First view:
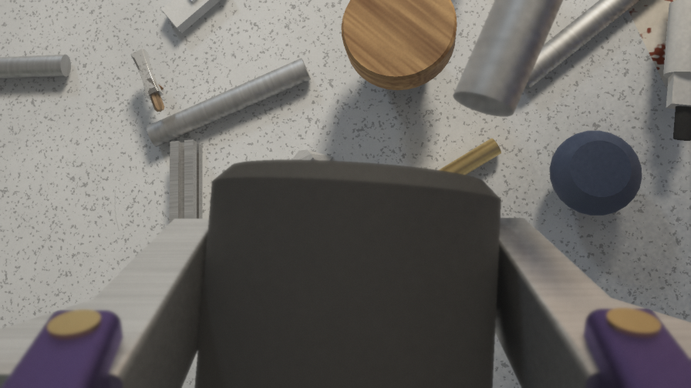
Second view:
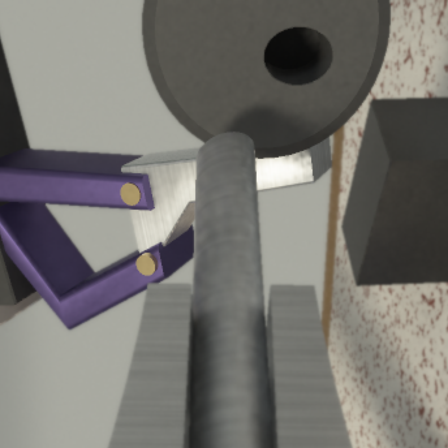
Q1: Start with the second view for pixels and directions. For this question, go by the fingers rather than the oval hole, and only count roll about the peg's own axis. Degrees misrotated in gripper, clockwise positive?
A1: -30°

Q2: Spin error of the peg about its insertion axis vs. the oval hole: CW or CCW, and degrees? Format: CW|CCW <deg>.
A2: CCW 30

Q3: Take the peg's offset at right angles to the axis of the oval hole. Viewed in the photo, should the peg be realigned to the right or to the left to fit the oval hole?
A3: Right

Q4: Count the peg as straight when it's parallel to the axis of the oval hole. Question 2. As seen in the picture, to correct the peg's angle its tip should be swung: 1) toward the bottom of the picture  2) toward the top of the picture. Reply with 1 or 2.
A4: 1

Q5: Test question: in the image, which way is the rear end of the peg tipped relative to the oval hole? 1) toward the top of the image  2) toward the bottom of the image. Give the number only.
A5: 2

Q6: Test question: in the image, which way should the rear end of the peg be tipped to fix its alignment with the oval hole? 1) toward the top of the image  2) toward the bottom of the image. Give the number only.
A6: 1

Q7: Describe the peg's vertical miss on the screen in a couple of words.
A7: Too far down
